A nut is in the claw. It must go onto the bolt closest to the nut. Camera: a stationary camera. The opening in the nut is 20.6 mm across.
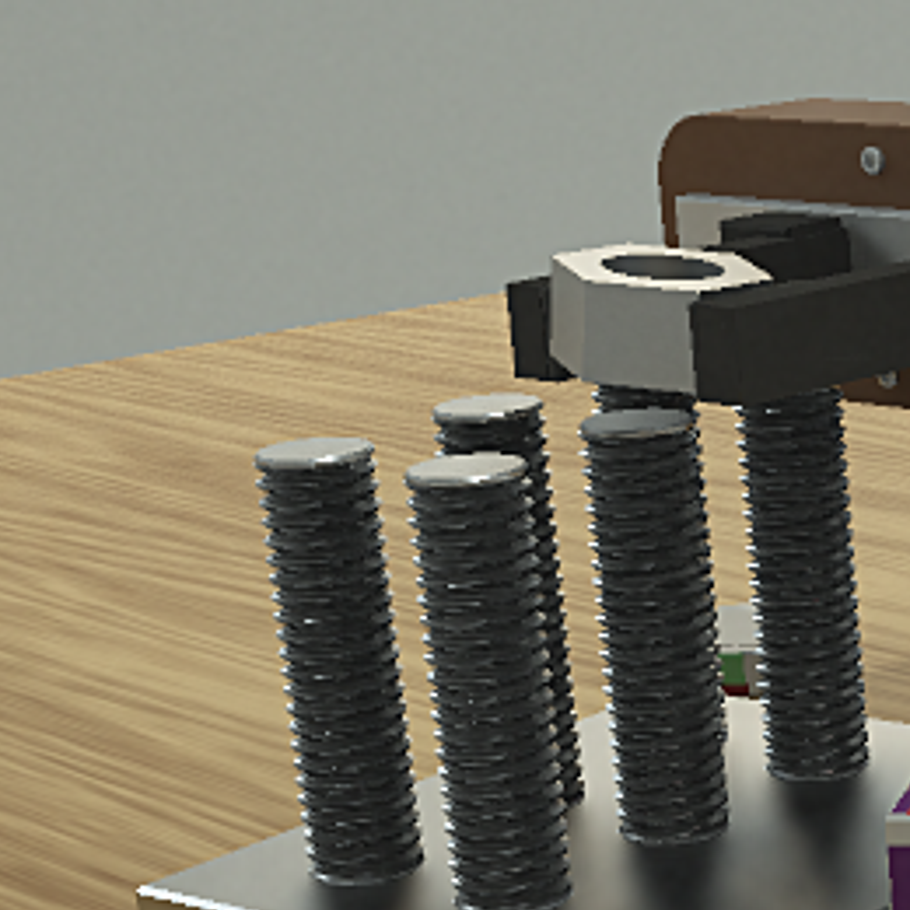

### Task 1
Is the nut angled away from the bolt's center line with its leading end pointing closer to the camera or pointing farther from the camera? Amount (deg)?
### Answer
Farther, 4°
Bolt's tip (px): (636, 419)
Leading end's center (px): (659, 367)
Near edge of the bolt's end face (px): (636, 429)
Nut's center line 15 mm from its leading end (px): (662, 278)
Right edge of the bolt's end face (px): (690, 415)
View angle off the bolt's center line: 79°
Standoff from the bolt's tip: 8.5 mm
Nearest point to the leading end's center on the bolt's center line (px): (631, 369)
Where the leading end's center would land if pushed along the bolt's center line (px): (664, 417)
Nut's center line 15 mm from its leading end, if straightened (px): (651, 277)
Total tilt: 8°
